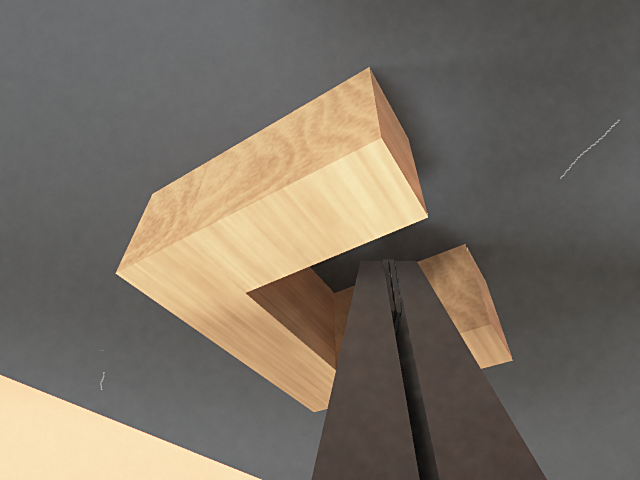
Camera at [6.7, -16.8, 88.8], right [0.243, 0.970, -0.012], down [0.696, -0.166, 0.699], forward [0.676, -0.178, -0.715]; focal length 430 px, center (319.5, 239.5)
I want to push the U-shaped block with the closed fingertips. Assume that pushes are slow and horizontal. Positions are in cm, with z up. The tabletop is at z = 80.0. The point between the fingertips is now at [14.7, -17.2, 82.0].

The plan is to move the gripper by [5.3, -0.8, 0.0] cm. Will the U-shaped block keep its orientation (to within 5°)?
No
